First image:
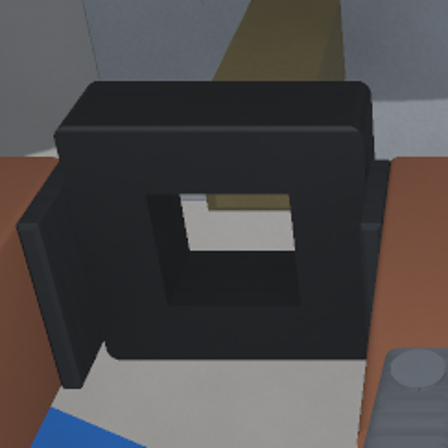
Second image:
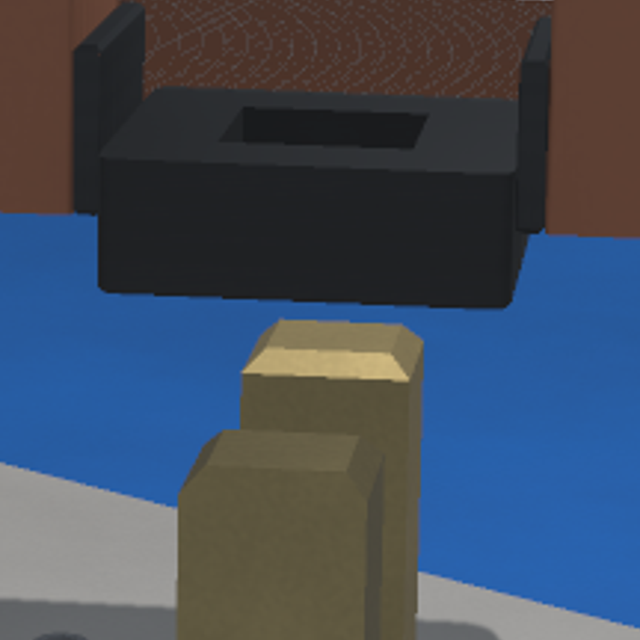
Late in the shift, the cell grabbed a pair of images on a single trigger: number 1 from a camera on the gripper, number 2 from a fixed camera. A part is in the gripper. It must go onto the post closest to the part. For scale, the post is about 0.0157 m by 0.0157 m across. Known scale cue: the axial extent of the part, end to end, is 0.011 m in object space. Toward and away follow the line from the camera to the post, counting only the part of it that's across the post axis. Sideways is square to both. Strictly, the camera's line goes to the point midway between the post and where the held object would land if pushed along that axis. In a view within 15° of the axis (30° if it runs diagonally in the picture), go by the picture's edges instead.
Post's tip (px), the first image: (252, 173)
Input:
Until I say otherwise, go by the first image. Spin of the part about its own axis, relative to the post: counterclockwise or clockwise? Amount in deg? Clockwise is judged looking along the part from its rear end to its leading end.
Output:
0 degrees
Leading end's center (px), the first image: (244, 199)
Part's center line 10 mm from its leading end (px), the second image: (325, 142)
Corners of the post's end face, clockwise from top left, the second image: (224, 429), (359, 435), (345, 471), (205, 465)
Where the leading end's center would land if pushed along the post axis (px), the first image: (265, 138)
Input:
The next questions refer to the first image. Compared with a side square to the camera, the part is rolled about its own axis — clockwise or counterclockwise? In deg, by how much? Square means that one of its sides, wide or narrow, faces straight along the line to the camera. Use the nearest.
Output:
22 degrees counterclockwise
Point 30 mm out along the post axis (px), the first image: (205, 308)
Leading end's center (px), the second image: (323, 257)
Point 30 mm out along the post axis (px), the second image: (289, 100)
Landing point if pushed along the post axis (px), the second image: (319, 433)
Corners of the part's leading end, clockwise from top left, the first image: (84, 79), (370, 79), (383, 303), (134, 303)
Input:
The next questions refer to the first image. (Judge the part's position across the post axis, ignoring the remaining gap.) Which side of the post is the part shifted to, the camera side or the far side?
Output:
The camera side, 6.2 mm.
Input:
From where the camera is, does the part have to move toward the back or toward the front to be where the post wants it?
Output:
back
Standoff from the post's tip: 15.5 mm
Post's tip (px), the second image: (283, 450)
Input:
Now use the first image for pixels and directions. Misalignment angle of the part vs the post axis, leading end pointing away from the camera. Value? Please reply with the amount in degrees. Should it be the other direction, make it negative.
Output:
0
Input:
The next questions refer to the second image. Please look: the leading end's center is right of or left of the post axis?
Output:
Right
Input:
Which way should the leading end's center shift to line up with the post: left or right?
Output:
Left
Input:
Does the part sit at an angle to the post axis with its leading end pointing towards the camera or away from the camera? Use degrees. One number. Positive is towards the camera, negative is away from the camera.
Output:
0
